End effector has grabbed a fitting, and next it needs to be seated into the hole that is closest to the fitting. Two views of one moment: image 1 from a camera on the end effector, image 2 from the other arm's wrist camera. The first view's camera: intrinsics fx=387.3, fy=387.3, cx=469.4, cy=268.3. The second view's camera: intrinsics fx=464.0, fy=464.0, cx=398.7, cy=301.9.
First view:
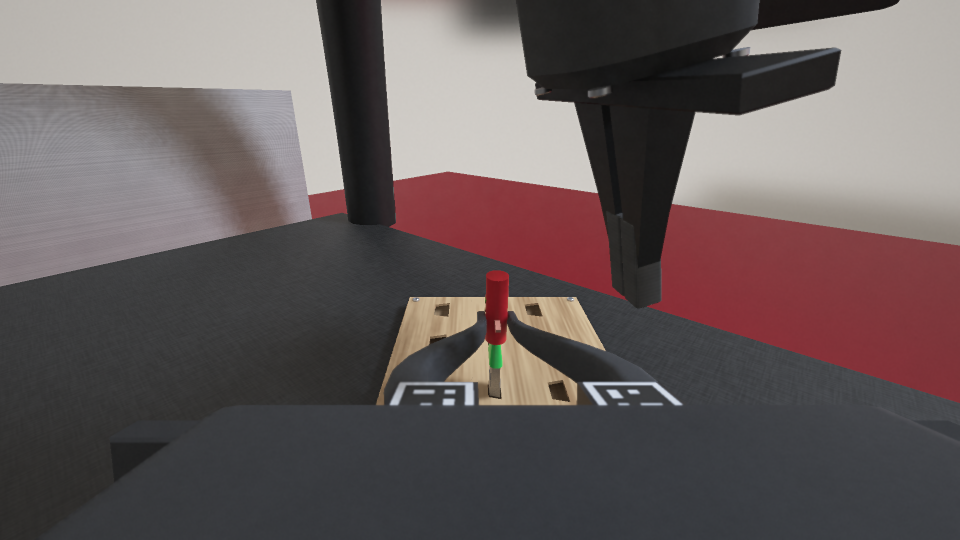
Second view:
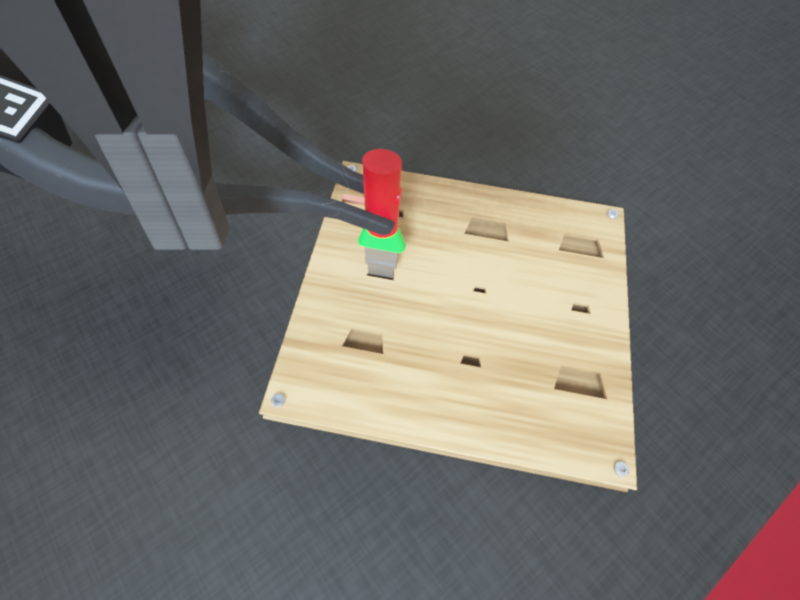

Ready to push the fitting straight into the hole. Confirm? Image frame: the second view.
Yes. It's lined up and straight, so push it straight in.
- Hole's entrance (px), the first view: (494, 390)
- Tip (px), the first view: (494, 390)
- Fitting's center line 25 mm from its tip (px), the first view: (495, 347)
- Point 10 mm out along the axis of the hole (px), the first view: (494, 374)
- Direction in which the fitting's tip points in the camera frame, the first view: [0.00, 0.92, 0.39]
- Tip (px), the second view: (381, 271)
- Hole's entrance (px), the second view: (381, 271)
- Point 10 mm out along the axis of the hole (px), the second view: (381, 258)
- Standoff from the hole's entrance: 0.2 mm
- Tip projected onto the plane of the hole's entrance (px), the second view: (381, 271)
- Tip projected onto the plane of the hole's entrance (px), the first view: (494, 390)
